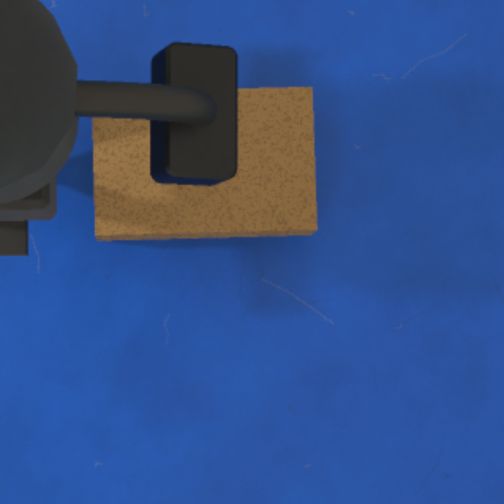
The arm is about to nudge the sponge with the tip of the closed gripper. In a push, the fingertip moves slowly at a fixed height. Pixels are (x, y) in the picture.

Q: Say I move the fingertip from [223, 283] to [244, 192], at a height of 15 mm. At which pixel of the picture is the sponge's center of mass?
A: [203, 165]

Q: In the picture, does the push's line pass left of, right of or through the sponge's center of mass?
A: Right of it

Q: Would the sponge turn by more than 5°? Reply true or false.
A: true
